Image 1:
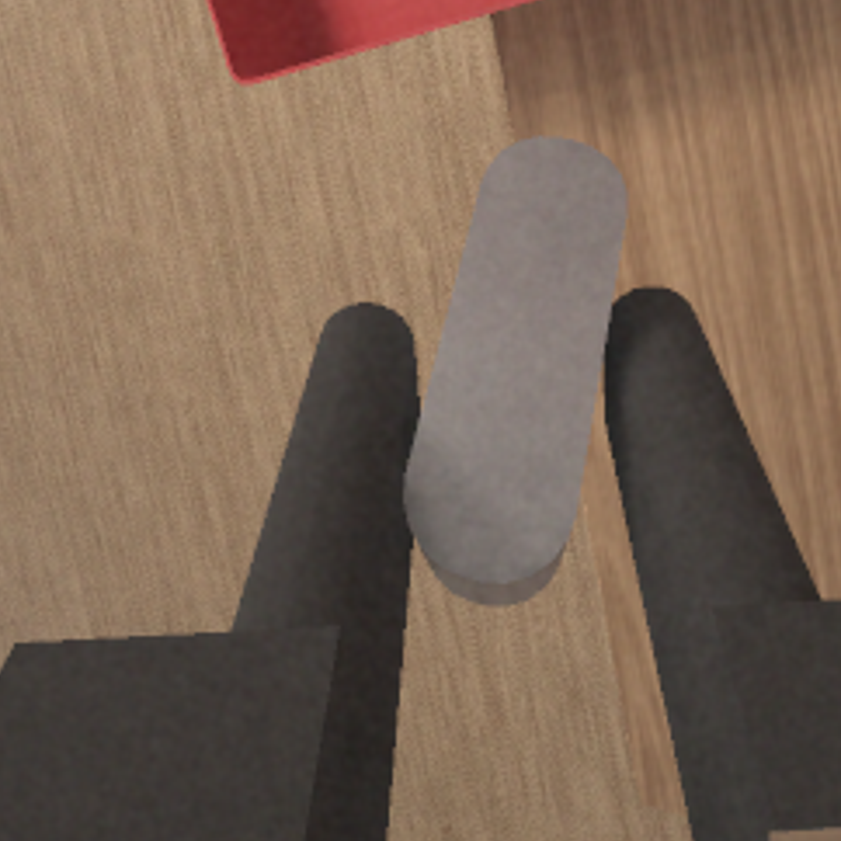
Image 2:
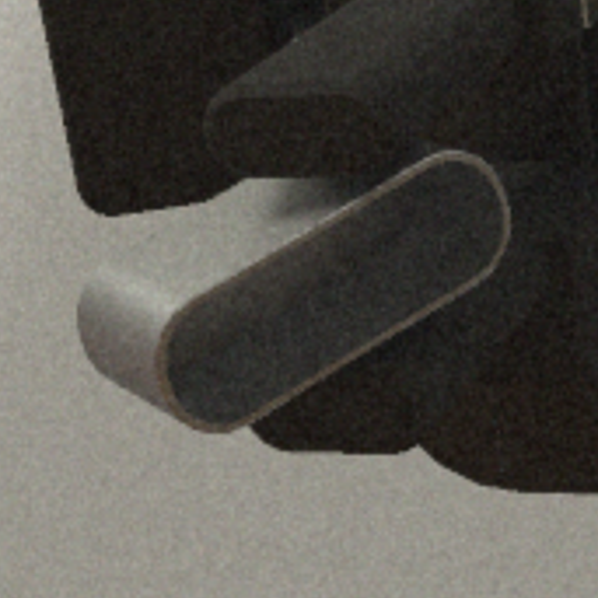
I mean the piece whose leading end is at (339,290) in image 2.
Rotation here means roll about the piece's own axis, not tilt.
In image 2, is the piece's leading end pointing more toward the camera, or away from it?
Toward

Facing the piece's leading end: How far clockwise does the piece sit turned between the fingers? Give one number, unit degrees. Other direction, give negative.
-16

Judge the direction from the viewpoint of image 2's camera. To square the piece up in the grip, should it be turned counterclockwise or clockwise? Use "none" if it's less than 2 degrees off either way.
Clockwise

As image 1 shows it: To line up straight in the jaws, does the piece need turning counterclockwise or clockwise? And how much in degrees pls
16 degrees counterclockwise

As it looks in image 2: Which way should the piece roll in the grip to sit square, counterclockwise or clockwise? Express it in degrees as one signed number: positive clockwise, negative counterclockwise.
16
